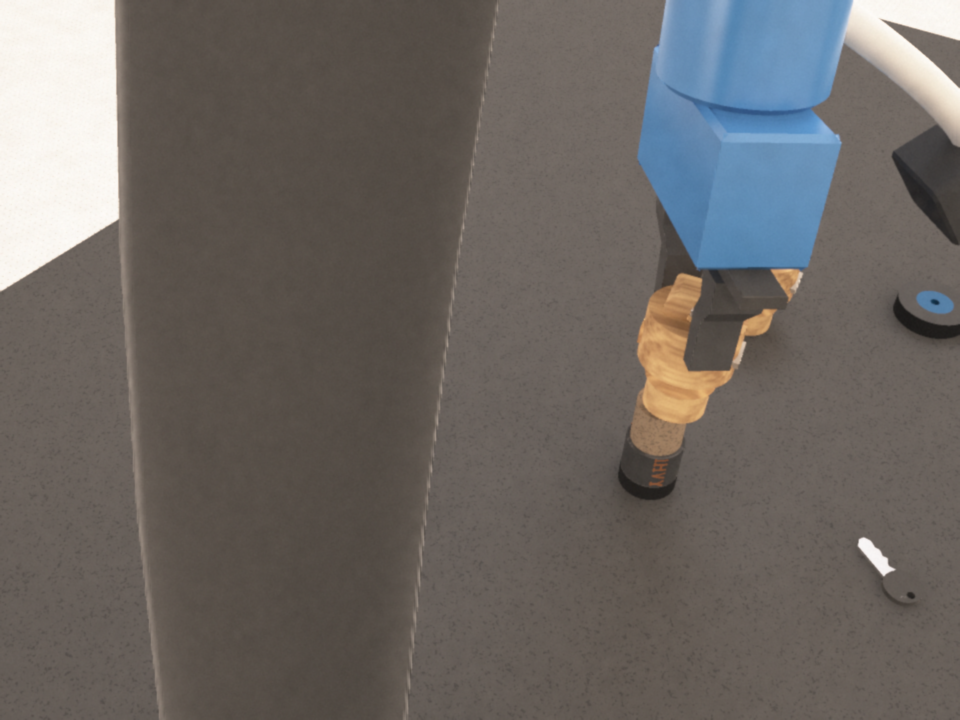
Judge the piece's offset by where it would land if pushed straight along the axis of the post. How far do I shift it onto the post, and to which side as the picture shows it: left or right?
4.5 mm to the left
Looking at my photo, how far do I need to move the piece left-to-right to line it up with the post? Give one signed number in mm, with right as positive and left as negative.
-4.5 mm
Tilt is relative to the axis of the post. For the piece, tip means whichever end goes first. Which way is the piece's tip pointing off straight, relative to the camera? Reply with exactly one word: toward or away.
toward
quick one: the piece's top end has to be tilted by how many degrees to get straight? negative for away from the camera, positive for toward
+5°
